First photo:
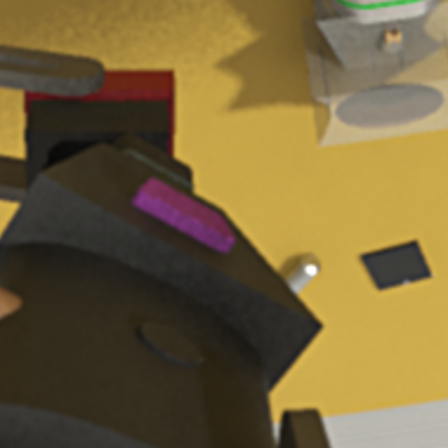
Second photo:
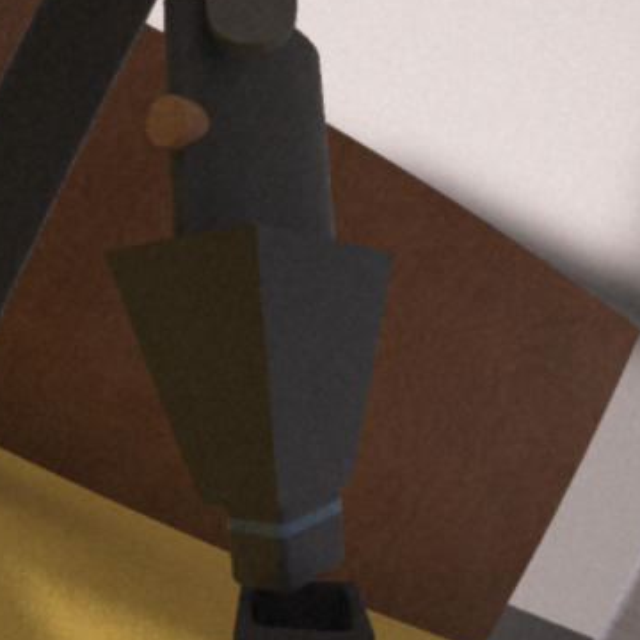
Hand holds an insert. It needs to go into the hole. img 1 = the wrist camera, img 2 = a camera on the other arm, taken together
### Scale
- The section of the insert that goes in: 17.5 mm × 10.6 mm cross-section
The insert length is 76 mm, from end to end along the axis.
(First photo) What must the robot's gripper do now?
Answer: Swing the insert's tail end 4° away from the camera, pivoting on its tip. Turn it 31° counterclockwise, as seen from its tail end. Shift the insert 7.6 mm left and 2.1 mm away from the camera. Then guide it straight in.

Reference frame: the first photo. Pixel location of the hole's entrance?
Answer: (96, 176)

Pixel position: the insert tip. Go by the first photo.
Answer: (144, 174)

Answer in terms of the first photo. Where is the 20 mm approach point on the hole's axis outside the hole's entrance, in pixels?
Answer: (90, 240)

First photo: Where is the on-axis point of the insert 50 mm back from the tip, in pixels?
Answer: (137, 346)

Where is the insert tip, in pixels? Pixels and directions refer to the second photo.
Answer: (286, 573)

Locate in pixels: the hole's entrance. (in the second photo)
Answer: (300, 606)

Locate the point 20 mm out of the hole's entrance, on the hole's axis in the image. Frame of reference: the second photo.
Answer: (301, 454)

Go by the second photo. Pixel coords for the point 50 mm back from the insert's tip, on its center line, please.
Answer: (261, 211)

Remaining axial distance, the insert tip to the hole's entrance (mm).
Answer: 2.4 mm

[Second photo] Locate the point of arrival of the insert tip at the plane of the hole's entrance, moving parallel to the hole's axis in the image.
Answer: (286, 589)

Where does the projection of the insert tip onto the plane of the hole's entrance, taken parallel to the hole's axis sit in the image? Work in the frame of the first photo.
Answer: (144, 167)
